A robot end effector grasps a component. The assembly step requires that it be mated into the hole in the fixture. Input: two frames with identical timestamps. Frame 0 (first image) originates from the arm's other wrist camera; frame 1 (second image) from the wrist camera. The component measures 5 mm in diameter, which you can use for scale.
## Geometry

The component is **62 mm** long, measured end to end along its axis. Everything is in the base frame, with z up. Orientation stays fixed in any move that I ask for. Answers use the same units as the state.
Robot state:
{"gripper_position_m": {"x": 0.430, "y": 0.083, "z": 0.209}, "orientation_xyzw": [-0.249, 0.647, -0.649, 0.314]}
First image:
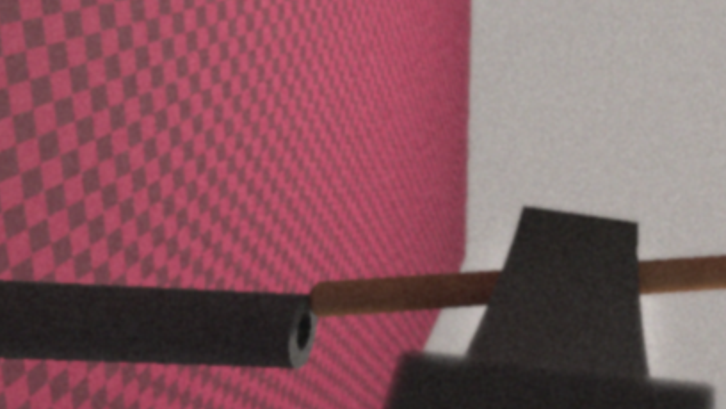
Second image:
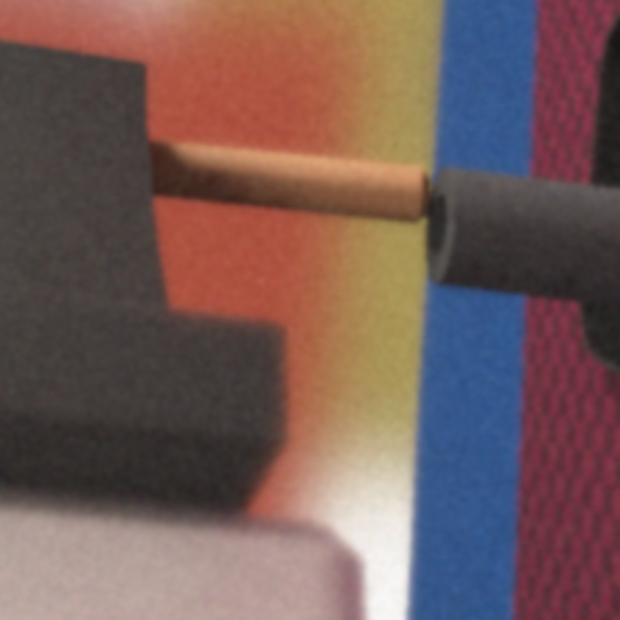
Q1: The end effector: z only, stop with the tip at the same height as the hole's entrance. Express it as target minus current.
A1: {"x": 0.000, "y": 0.000, "z": 0.000}
